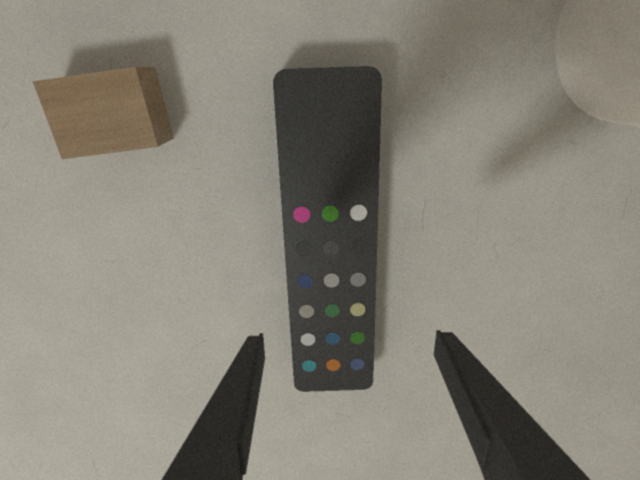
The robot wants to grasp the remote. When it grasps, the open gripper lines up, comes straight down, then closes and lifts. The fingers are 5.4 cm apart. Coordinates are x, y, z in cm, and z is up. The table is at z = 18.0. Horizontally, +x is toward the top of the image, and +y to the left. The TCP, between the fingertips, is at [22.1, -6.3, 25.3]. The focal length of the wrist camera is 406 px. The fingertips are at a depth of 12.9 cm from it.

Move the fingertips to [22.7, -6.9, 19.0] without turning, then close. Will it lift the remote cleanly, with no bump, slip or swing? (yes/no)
no

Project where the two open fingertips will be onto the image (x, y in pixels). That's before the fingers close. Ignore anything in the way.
[293, 247] and [412, 245]

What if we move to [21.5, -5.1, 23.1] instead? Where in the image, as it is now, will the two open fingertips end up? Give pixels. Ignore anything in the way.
[239, 321] and [384, 319]
